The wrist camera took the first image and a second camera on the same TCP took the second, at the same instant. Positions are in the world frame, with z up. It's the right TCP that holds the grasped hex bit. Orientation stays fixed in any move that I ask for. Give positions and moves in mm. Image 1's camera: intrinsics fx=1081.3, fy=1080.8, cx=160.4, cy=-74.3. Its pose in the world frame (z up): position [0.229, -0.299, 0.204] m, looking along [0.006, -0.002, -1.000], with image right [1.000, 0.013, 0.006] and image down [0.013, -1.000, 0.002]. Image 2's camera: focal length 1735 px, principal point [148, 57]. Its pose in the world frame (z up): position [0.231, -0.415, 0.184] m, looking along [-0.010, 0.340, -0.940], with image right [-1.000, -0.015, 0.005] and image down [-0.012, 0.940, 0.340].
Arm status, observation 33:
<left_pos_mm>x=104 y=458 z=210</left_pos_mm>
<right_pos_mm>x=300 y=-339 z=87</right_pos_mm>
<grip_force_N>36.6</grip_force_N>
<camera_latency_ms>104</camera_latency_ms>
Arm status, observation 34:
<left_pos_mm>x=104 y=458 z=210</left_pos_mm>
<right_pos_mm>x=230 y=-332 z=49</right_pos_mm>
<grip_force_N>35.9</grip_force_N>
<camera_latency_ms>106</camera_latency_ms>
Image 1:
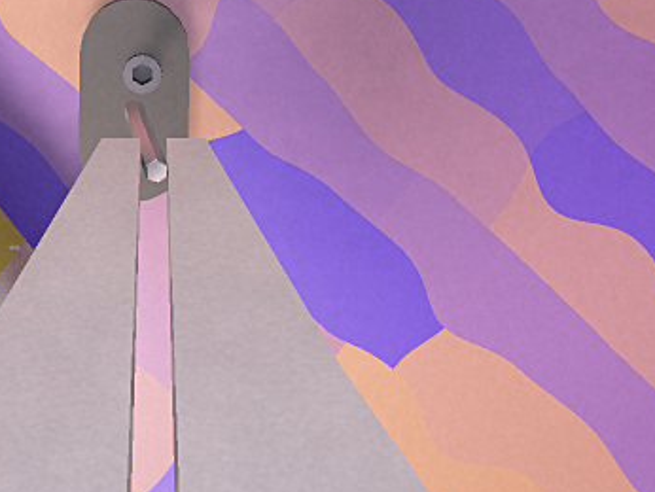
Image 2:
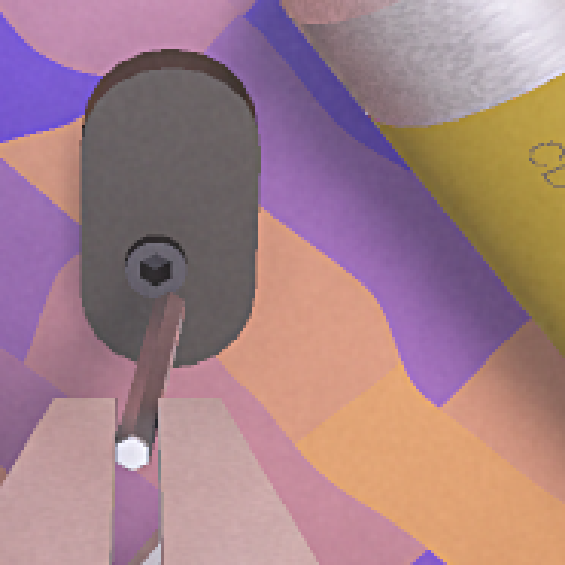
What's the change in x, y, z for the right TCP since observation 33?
x=-70 y=7 z=-38

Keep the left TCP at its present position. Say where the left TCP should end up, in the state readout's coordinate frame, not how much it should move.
x=104 y=458 z=210
